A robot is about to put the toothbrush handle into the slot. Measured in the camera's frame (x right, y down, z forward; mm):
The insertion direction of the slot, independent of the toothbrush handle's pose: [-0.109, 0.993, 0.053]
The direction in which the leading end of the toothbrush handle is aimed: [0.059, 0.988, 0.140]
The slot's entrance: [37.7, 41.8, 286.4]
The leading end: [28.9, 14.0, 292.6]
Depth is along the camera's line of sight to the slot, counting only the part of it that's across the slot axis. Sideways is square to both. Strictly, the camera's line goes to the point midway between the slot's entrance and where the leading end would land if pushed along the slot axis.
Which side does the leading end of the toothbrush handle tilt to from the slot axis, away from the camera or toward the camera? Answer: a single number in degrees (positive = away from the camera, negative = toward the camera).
6
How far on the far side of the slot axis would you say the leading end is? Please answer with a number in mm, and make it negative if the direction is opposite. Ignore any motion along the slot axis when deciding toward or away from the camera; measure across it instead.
6.1
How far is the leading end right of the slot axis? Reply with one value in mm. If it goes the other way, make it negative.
-12.6
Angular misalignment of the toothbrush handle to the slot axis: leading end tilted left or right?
Right
